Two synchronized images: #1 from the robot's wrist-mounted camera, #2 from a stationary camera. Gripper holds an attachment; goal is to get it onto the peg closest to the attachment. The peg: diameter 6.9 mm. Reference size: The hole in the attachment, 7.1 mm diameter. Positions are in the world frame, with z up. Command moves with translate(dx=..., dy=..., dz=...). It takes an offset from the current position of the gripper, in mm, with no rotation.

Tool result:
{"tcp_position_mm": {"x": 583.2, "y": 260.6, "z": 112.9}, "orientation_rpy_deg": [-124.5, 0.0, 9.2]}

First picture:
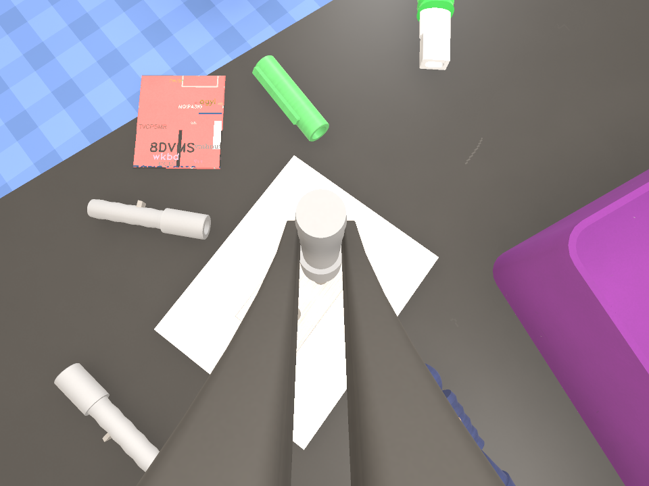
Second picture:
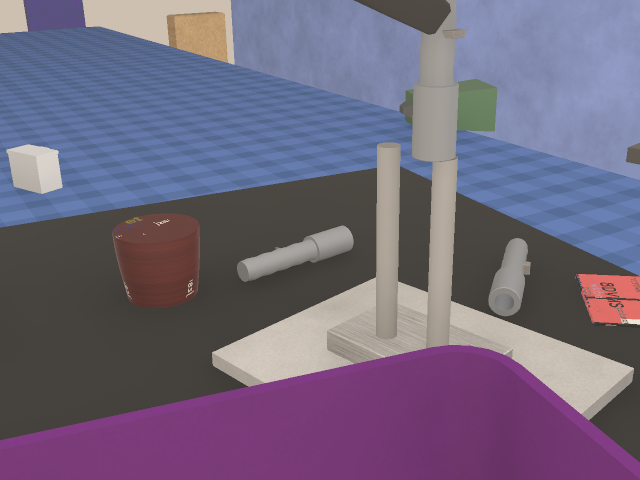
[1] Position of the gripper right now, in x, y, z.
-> {"x": 583.2, "y": 260.6, "z": 112.9}

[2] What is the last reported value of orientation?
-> [-124.5, 0.0, 9.2]

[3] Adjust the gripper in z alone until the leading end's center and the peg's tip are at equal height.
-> translate(dx=0.0, dy=0.0, dz=-0.1)
